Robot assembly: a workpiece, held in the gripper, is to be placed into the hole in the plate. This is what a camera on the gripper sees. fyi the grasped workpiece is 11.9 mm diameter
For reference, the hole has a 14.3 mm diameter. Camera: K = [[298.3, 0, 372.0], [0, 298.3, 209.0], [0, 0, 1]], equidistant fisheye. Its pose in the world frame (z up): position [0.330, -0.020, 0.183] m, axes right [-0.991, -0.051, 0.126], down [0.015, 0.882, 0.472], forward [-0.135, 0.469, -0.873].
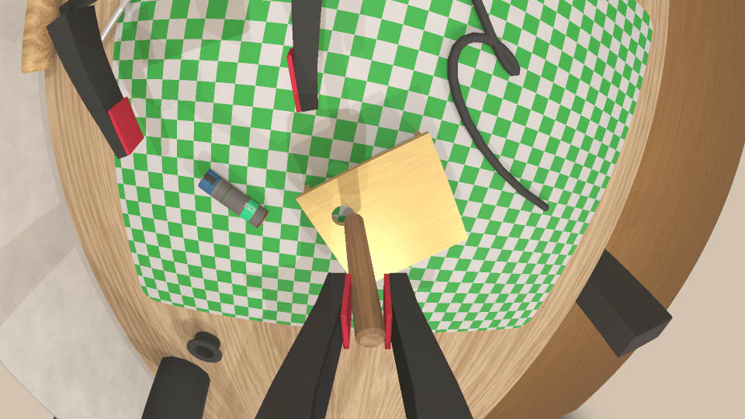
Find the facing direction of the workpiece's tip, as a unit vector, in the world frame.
[0.00, 0.00, -1.00]
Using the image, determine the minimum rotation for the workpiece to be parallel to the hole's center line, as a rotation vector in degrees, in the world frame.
[0, 0, 0]
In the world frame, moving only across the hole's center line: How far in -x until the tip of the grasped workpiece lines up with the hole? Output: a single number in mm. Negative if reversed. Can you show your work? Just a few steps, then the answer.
Move right ≈ -5.9 mm, along [-0.99, -0.11, 0.00]
Move away from the camera ≈ -1.0 mm, along [-0.11, 0.99, 0.00]
x: -5.9 × -0.99 + -1.0 × -0.11 = 6.0 mm
=> -6.0
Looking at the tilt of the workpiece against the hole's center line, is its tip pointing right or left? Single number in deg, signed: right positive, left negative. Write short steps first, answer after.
Tip at (353, 220)
50 mm back along its center line: (361, 275)
If it were straight, that would be at (361, 275)
The difference has a component of 0.0 px left
At about 2.17 px/mm, that's 0.0 / 2.17 = 0.0 mm
Its rear end leans asin(0.0 / 50) = 0° that way
=> 0
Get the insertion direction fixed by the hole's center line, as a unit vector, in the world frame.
[0.00, 0.00, -1.00]
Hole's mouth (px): (343, 215)
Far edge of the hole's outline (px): (344, 225)
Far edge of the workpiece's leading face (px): (354, 226)
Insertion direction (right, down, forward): [-0.13, -0.47, 0.87]
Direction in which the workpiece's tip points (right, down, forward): [-0.13, -0.47, 0.87]
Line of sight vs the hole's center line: 29 deg
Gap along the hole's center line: 5.5 mm
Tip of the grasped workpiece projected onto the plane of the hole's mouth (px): (352, 216)
